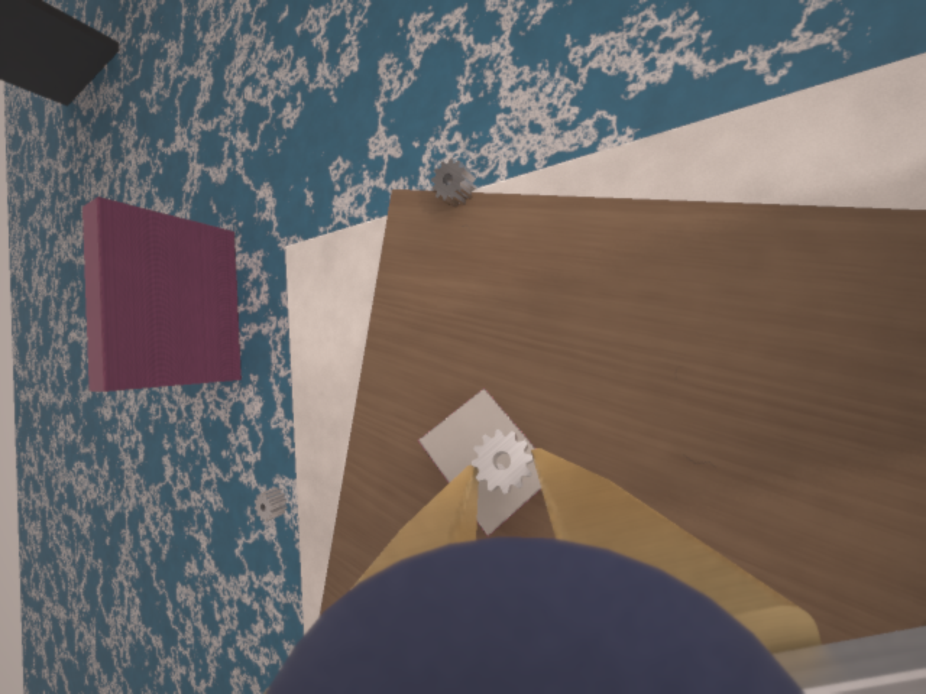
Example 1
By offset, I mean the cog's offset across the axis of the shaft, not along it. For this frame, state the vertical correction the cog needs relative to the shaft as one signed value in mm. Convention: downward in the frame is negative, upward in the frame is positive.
-1.8 mm
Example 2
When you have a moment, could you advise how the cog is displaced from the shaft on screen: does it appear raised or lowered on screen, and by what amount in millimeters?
Raised, 1.8 mm
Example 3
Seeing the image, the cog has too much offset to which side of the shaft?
The right
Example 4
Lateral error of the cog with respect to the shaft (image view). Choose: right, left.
Right
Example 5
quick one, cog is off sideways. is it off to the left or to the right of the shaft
to the right
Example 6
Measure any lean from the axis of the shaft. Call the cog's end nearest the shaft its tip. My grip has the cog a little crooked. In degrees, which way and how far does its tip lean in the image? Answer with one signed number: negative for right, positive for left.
-8°
